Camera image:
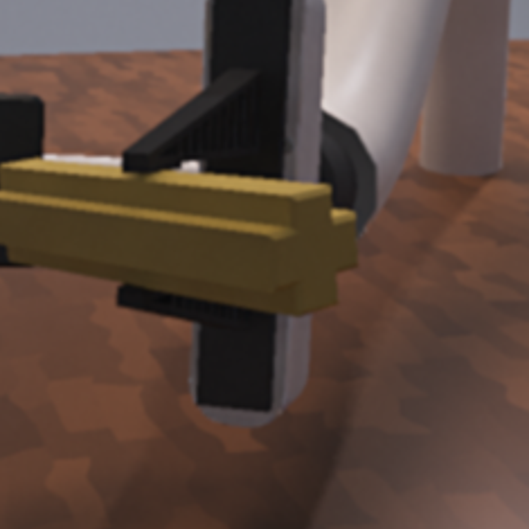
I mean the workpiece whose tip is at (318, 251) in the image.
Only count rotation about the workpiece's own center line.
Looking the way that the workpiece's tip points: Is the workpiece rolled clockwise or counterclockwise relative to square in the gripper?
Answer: Clockwise

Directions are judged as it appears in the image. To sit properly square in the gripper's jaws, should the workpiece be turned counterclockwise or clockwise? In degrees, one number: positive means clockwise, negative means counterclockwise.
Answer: +8
